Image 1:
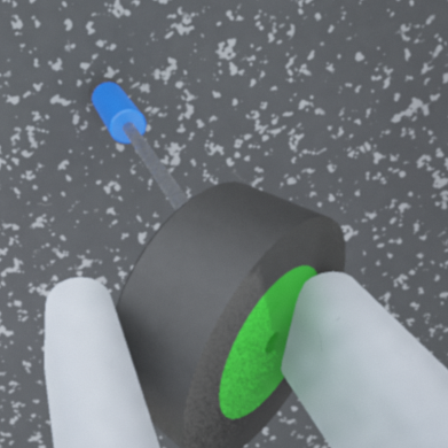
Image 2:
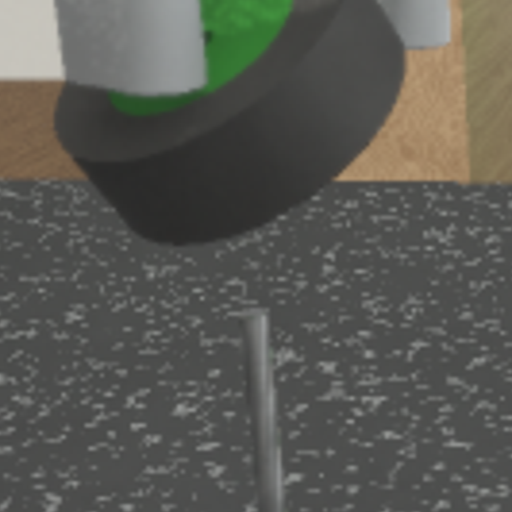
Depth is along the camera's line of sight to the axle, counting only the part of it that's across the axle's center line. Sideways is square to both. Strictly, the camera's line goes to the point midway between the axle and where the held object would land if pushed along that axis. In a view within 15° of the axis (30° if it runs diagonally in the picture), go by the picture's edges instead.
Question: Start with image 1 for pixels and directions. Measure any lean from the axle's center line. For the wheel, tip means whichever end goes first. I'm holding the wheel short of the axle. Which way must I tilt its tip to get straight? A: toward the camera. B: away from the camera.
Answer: B
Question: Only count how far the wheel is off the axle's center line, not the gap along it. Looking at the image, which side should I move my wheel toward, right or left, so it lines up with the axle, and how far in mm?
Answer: Right, 7.6 mm
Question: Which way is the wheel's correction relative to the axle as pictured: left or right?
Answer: Right
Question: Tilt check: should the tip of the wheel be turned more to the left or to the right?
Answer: right
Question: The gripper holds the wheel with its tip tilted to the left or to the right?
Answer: The tip is tilted to the left.
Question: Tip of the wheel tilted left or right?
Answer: Left
